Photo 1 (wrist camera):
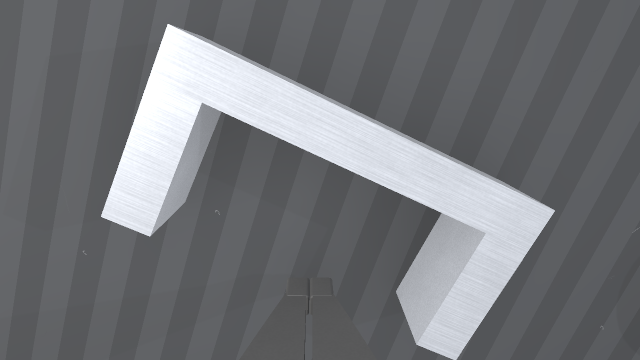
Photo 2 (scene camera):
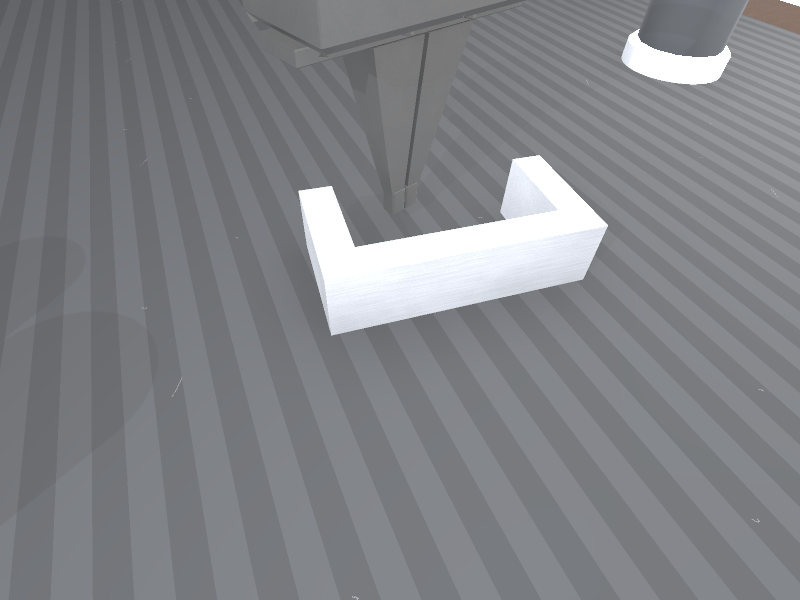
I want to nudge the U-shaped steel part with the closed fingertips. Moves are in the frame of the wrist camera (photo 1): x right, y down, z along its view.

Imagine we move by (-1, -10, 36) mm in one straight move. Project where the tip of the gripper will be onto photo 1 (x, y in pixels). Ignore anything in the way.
(310, 247)

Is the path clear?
No.
